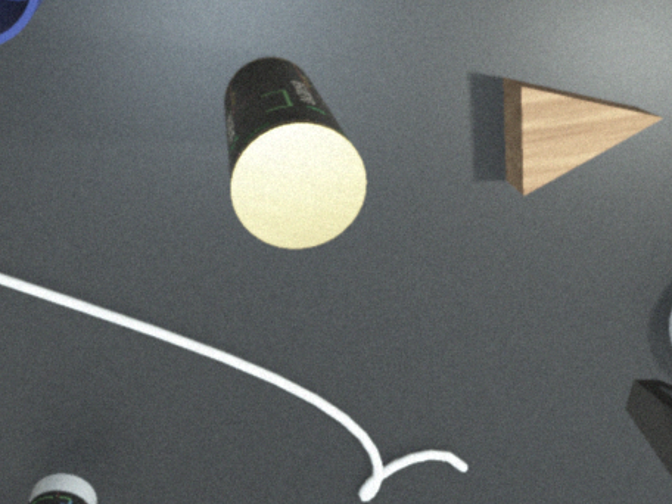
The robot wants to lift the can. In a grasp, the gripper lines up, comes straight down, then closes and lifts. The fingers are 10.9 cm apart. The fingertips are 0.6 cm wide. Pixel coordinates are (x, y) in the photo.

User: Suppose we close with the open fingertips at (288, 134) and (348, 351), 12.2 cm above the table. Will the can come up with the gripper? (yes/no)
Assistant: no
